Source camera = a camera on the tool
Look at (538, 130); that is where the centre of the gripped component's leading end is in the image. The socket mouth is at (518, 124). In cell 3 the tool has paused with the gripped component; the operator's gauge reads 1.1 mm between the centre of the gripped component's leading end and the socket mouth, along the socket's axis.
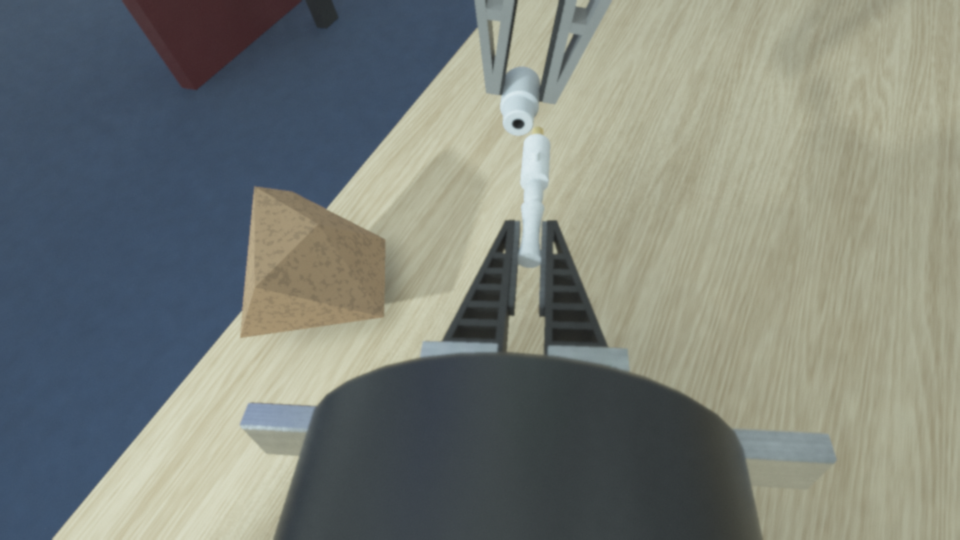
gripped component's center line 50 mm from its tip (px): (530, 245)
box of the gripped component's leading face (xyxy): [532, 126, 543, 135]
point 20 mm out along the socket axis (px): (514, 164)
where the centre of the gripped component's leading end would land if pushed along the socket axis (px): (538, 128)
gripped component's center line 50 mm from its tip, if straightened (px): (532, 245)
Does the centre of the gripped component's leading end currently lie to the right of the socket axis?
yes
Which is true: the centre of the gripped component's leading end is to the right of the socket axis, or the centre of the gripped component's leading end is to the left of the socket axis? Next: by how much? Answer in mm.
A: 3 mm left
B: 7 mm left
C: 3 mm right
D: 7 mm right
D
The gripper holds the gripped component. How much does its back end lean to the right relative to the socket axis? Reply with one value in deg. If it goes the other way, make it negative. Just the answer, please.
-1
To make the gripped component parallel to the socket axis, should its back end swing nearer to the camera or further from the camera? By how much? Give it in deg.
0°
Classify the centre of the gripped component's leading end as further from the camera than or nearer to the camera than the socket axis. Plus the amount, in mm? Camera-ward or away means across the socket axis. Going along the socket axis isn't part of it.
further, 2 mm
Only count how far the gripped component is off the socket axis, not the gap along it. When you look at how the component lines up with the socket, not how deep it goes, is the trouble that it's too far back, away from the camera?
Yes
